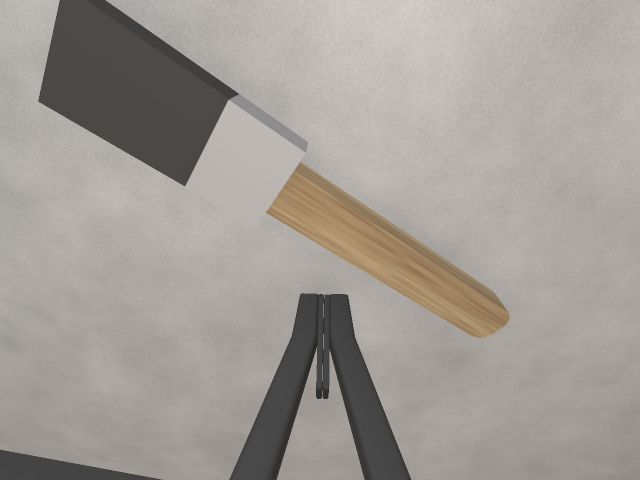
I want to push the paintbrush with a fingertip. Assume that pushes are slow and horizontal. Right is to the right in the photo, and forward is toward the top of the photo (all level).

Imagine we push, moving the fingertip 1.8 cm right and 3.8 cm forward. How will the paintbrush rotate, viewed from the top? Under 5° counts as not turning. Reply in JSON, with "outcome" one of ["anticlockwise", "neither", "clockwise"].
{"outcome": "anticlockwise"}
